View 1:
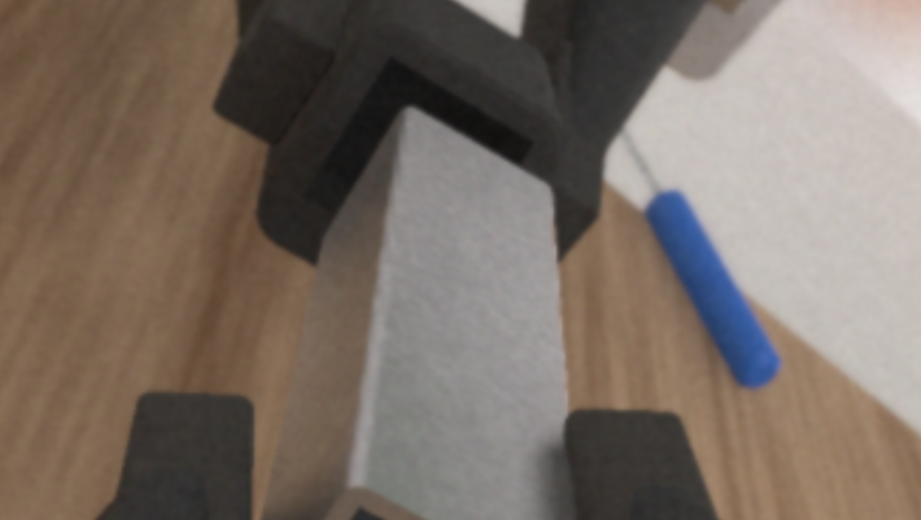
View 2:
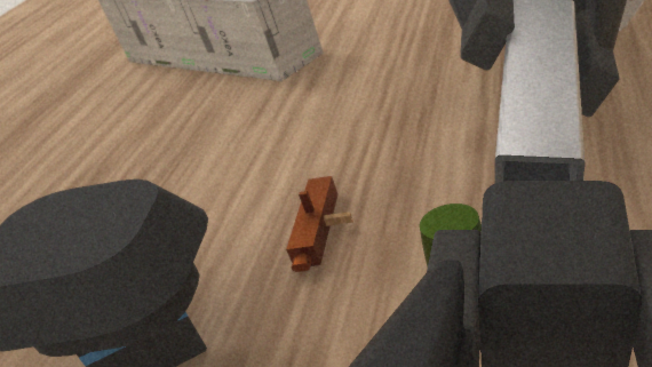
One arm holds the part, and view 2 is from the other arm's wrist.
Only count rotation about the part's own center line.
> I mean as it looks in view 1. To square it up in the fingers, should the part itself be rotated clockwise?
No
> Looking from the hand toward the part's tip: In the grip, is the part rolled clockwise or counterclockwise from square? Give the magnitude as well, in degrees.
Clockwise, 27°
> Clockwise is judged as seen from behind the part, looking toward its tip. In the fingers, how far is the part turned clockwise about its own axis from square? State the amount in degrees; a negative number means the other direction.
+27
